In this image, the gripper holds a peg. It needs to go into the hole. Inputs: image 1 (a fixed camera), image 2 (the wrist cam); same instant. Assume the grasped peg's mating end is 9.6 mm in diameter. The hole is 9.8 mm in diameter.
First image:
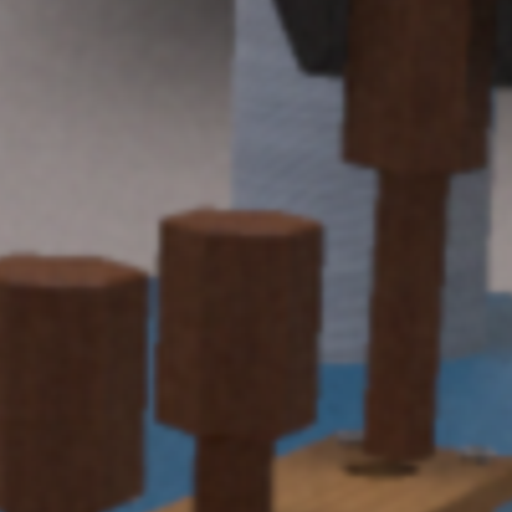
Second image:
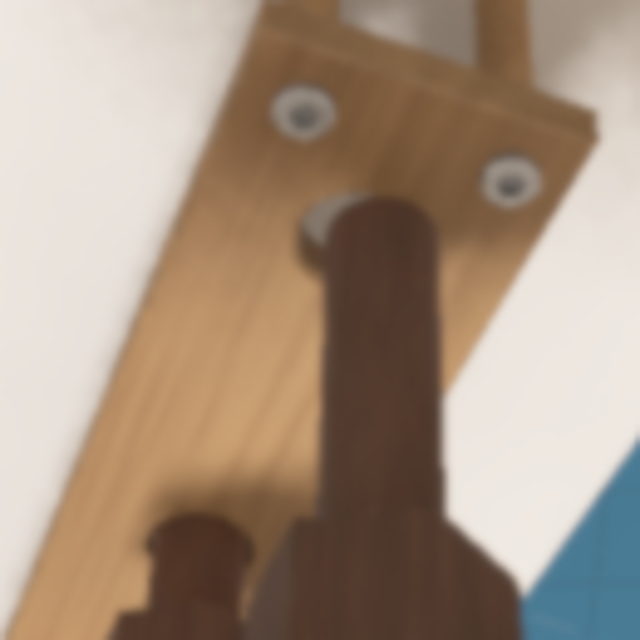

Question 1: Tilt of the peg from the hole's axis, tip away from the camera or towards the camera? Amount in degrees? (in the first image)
towards, 1°
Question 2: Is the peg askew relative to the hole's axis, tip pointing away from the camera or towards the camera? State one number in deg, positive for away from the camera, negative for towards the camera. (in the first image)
-1
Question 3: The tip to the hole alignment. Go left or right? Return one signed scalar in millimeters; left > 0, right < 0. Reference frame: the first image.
+2
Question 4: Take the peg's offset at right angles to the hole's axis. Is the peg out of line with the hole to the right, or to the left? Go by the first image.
right
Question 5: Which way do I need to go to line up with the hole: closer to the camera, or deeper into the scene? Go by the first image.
Closer to the camera.
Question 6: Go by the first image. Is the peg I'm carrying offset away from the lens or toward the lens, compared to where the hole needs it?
It's offset away from the lens.
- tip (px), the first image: (397,453)
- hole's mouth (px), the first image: (378,468)
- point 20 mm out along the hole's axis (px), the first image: (385,318)
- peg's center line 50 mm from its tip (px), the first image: (419,73)
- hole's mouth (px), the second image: (354,244)
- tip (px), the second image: (382,241)
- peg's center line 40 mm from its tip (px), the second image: (382,610)
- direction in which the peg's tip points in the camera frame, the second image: [0.00, -0.73, 0.68]
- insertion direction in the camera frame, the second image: [0.01, -0.75, 0.67]
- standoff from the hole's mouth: 2 mm
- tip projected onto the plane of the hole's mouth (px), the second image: (382,227)
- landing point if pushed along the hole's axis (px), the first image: (397,466)
